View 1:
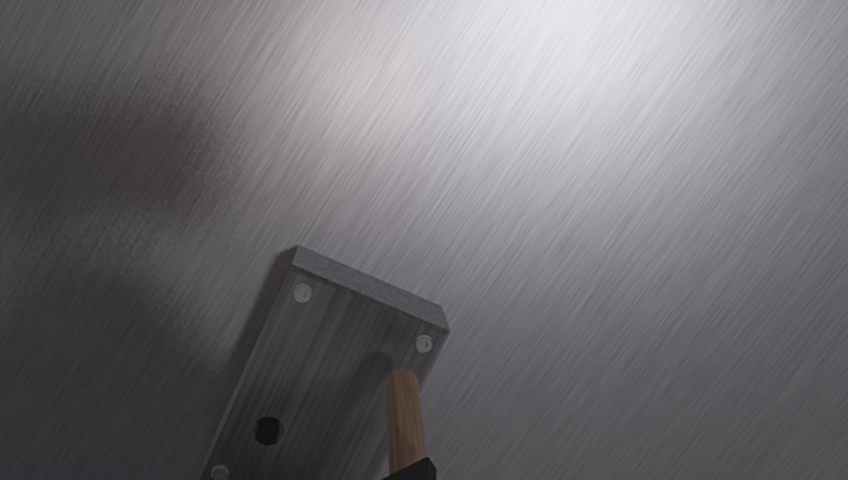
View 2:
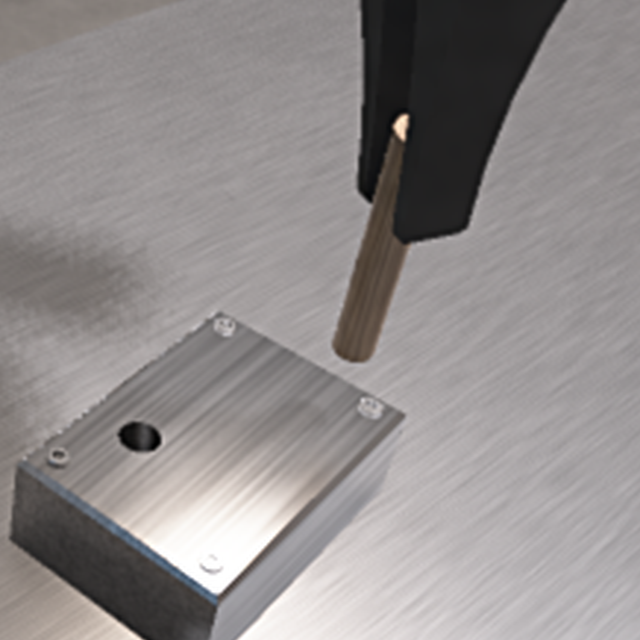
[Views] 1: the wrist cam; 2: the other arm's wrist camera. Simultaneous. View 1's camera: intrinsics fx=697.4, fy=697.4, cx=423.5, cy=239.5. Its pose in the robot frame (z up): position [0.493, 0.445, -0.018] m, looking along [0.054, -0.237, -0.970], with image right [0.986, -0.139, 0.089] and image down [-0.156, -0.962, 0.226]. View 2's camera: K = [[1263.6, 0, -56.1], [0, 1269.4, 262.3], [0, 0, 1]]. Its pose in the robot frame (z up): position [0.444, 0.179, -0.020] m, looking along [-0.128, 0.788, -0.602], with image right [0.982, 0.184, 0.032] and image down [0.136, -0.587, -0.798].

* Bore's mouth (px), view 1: [268, 431]
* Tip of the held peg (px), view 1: [401, 382]
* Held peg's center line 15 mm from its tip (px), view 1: [405, 423]
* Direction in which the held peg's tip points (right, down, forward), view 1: [-0.08, -0.41, 0.91]
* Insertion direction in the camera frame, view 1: [-0.09, -0.23, 0.97]
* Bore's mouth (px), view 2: [139, 437]
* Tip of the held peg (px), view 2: [353, 346]
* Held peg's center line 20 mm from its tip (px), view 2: [375, 275]
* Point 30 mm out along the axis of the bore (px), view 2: [161, 315]
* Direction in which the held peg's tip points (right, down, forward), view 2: [0.04, 0.67, 0.74]
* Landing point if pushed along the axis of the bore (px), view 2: [333, 412]
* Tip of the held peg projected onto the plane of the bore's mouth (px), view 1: [398, 355]
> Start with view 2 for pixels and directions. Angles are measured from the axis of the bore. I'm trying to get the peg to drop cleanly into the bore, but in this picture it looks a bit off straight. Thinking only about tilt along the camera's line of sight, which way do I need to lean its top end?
Away from the camera
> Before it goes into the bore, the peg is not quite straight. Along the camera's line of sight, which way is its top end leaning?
Toward the camera
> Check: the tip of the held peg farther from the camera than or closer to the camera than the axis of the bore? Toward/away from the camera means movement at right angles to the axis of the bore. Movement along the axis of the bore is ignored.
Farther
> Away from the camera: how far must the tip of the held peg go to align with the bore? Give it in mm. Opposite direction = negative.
-20.7
